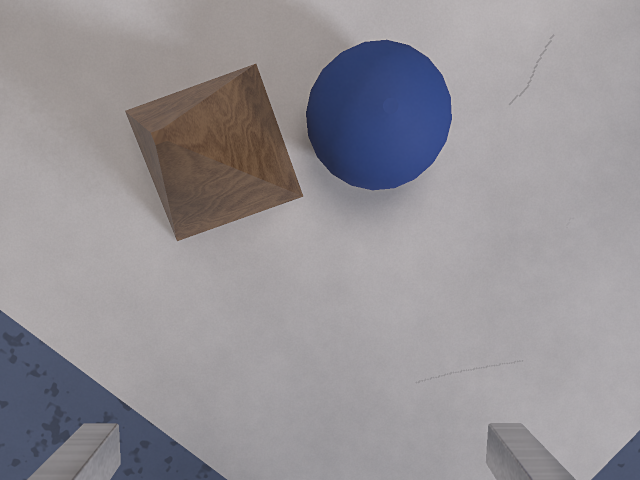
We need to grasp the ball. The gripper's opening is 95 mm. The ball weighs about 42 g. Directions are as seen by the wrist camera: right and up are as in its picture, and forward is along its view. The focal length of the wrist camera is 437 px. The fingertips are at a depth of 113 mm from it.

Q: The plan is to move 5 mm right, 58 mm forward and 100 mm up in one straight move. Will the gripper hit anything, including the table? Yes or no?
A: Yes
